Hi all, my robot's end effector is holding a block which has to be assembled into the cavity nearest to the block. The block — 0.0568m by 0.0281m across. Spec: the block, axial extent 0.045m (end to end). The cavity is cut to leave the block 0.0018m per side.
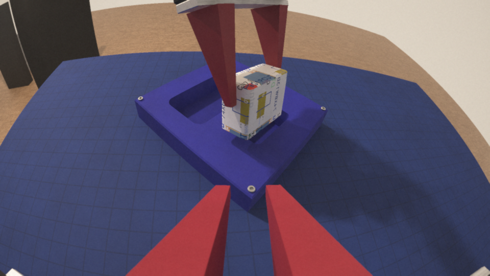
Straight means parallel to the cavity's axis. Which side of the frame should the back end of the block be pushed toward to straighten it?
Right
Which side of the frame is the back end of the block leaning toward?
Left
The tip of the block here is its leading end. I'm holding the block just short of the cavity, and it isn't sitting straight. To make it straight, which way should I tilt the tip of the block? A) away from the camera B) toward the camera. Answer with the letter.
A
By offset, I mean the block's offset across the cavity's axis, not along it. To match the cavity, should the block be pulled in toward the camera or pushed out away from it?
Pushed out
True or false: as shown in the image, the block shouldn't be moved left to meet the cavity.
True
